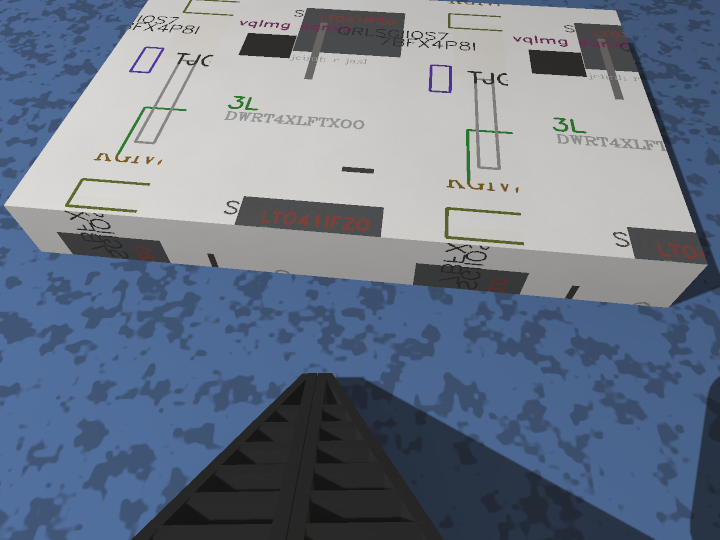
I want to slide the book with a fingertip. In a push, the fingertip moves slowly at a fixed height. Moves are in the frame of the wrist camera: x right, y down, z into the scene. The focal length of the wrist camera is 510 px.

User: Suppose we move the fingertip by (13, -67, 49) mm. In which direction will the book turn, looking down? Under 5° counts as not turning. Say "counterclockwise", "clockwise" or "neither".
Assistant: neither

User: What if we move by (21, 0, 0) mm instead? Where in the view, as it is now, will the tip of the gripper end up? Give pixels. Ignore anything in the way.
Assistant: (400, 390)
